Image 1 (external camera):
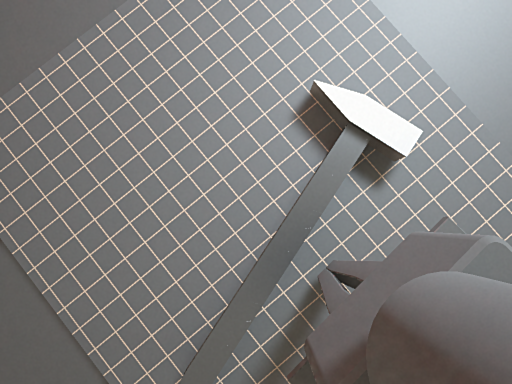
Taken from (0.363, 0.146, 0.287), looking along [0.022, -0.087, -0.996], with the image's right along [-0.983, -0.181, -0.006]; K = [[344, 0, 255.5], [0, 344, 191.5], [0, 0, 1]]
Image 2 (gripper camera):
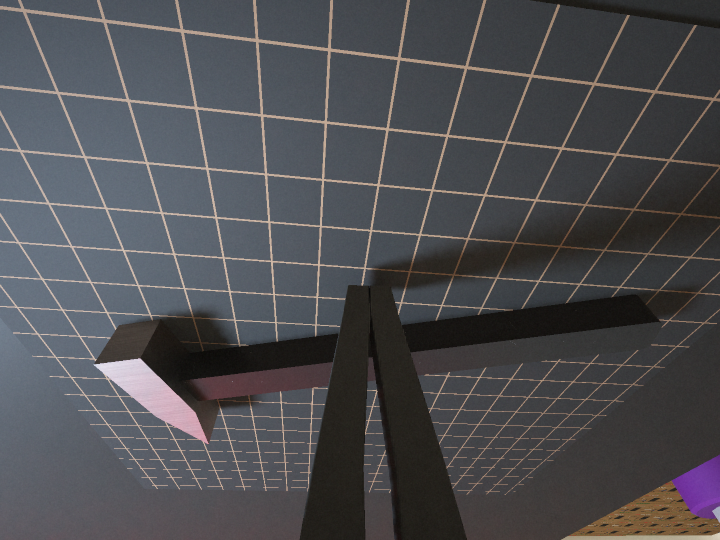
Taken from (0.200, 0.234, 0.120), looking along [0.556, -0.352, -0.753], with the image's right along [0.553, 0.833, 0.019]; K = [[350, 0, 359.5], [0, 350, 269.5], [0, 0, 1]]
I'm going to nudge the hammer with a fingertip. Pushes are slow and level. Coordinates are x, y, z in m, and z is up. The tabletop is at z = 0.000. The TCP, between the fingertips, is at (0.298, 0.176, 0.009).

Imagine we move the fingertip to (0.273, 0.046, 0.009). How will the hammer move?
It slides, and turns counterclockwise by about 20° (seen from above).

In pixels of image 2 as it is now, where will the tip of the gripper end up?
(142, 364)

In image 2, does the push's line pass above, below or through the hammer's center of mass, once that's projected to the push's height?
Above it

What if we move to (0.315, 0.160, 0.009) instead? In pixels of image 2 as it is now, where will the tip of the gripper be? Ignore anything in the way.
(360, 328)

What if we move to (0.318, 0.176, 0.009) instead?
(390, 319)
